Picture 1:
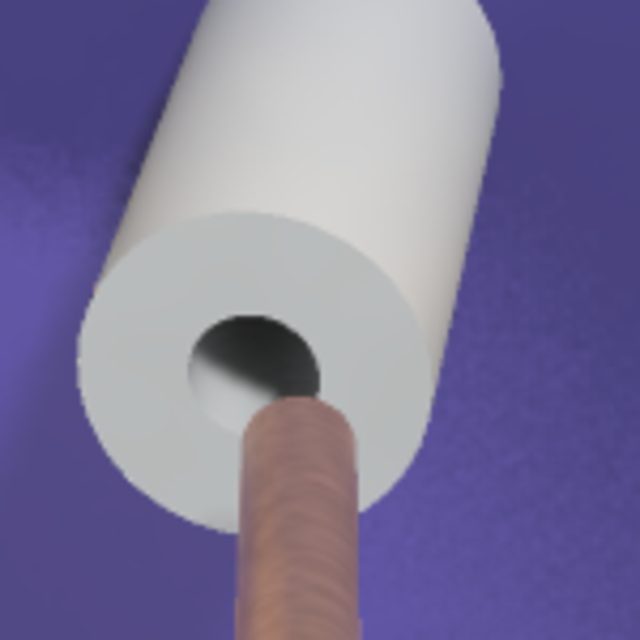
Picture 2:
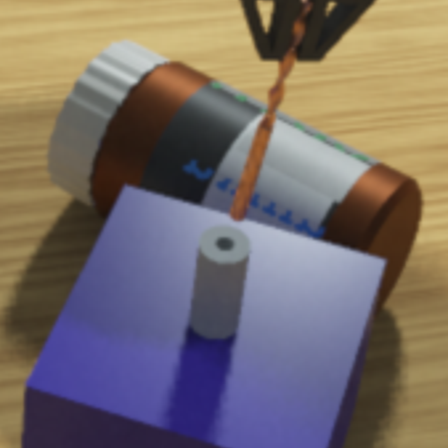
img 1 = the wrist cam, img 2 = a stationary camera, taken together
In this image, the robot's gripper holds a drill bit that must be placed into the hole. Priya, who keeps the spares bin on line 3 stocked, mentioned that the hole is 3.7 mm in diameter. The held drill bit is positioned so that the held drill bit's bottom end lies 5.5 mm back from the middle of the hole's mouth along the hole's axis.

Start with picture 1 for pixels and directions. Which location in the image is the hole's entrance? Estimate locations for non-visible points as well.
[254, 375]
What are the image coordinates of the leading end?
[298, 442]
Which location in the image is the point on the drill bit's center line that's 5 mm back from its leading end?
[297, 542]
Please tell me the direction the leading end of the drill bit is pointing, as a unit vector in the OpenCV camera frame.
[0.03, -0.29, 0.96]
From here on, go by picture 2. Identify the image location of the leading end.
[236, 217]
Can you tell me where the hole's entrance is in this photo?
[224, 243]
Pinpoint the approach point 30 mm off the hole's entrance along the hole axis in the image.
[241, 123]
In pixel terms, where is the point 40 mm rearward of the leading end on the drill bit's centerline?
[289, 52]
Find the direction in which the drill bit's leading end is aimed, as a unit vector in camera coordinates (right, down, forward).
[-0.23, 0.82, 0.53]
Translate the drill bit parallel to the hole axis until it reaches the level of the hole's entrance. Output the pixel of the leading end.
[233, 238]
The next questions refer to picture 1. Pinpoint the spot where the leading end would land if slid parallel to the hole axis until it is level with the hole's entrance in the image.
[325, 345]
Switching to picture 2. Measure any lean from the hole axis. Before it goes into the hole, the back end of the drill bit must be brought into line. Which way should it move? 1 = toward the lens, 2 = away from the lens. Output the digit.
1
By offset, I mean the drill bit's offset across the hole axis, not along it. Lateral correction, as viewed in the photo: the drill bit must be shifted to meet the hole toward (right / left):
Left
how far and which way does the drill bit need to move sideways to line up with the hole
1.5 mm left
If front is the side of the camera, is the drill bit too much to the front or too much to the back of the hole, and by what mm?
Too much to the back, 1.7 mm.
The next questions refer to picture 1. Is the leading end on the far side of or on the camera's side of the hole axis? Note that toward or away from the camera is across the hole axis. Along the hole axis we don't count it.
Camera's side
